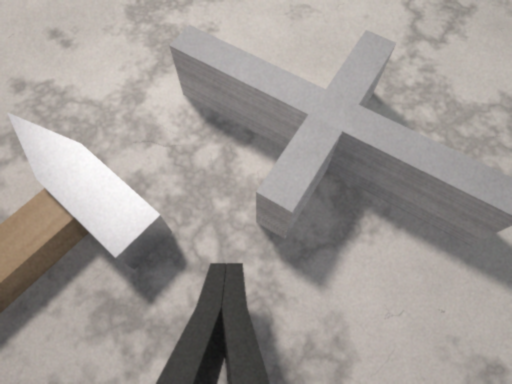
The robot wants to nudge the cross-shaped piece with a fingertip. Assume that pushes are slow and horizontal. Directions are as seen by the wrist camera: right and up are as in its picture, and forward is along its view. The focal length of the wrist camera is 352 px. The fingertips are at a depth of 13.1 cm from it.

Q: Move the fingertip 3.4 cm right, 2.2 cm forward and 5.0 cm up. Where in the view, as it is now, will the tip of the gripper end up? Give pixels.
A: [310, 160]

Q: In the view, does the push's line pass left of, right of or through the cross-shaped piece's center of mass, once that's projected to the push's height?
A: Through it

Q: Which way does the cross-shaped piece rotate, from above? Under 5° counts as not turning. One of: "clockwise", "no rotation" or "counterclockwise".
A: no rotation

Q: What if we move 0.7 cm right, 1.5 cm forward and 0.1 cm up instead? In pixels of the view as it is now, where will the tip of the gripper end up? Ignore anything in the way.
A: [246, 275]

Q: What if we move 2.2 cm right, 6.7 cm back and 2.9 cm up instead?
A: [320, 230]

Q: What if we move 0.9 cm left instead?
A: [203, 288]

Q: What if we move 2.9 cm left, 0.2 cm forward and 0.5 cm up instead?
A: [152, 272]
